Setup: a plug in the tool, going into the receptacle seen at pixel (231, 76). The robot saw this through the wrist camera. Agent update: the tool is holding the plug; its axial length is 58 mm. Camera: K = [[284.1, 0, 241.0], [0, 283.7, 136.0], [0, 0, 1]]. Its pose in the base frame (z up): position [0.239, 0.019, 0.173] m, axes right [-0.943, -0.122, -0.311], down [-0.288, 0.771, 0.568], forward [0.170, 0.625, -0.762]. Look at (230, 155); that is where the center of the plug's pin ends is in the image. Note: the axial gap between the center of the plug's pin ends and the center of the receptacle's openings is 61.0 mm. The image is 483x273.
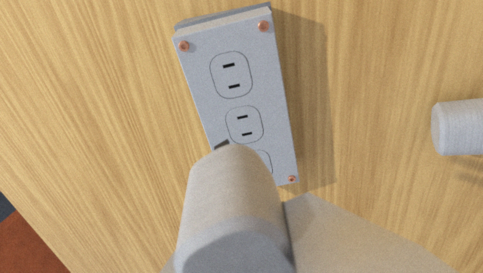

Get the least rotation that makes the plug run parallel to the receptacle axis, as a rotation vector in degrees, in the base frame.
[-8, 2, -2]

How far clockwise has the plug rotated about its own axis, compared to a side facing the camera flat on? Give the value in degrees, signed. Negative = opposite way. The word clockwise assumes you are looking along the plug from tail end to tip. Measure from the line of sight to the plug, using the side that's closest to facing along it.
-28

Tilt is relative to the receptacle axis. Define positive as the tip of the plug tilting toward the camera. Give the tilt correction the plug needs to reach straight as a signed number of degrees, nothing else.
8

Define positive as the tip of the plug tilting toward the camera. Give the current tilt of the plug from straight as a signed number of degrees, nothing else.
-8

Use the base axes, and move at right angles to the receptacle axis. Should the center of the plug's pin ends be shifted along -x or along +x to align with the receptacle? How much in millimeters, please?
1 mm +x

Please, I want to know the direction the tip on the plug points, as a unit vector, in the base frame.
[0.34, 0.27, -0.90]

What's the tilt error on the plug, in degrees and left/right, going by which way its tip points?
3° left

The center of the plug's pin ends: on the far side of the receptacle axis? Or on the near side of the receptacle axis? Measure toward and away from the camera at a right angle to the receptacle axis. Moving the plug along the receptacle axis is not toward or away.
far side

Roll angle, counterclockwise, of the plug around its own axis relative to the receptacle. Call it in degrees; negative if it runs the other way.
17

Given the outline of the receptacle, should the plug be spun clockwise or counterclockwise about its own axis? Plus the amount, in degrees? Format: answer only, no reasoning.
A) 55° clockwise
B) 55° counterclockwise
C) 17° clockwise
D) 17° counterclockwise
C

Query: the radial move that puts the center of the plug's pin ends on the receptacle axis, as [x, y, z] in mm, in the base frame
[1.4, -11.7, -1.1]

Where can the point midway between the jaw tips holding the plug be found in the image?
(241, 226)

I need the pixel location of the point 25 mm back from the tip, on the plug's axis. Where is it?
(233, 190)

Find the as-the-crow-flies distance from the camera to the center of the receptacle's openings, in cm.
16.6 cm

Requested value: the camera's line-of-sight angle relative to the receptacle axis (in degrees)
20

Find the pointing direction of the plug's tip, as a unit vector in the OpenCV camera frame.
[-0.08, -0.41, 0.91]

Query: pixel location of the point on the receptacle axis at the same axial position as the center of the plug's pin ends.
(230, 130)

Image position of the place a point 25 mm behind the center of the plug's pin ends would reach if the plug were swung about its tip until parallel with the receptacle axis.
(229, 198)

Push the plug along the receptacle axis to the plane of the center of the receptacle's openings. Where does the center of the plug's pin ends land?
(231, 95)
